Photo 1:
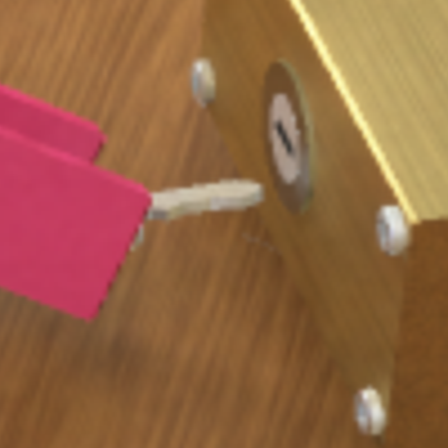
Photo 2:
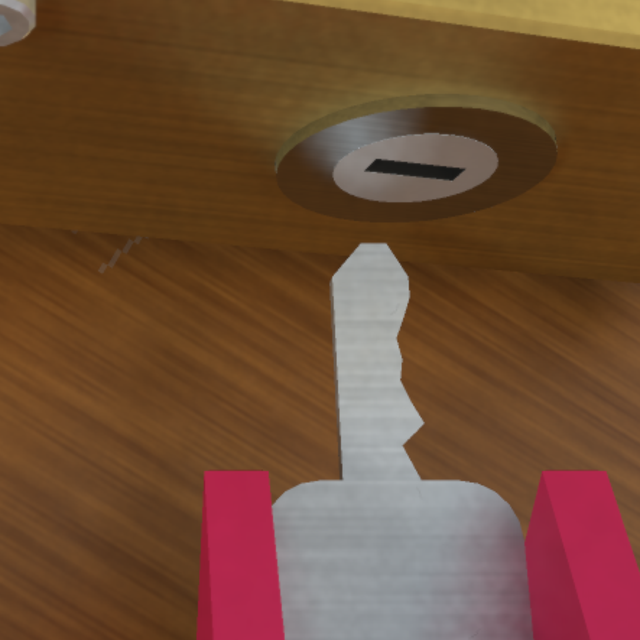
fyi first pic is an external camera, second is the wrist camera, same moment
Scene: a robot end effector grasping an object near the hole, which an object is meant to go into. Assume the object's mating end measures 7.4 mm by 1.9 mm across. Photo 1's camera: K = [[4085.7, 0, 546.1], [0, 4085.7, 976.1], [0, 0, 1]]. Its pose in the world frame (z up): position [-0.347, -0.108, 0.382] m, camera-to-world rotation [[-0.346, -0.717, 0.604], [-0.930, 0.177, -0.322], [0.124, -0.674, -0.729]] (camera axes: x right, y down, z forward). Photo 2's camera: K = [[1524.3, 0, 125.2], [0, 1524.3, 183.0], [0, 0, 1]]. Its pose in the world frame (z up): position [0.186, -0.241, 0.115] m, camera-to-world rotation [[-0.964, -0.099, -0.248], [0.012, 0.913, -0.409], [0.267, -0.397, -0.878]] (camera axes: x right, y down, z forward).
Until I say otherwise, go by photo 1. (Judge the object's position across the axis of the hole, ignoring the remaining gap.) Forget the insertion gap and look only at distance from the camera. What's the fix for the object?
Move it toward the camera.
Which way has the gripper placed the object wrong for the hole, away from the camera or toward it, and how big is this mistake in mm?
Away from the camera, 5.8 mm.
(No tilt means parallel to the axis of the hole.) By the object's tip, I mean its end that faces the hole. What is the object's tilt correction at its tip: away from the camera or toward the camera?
The tip needs 1.7° away from the camera.
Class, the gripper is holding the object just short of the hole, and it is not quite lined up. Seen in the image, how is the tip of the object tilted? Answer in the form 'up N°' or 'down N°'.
up 2.3°
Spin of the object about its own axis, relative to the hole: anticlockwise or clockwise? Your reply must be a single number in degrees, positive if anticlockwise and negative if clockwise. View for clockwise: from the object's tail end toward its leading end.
+15.5
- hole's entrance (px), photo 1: [284, 138]
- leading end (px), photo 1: [260, 191]
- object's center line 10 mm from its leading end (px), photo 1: [197, 201]
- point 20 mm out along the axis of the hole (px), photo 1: [158, 152]
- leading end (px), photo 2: [371, 247]
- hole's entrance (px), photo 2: [414, 169]
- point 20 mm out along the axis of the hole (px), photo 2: [437, 405]
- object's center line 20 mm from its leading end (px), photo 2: [386, 477]
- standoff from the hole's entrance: 3.2 mm
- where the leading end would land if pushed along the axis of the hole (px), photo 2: [369, 213]
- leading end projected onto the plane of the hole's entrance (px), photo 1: [280, 189]
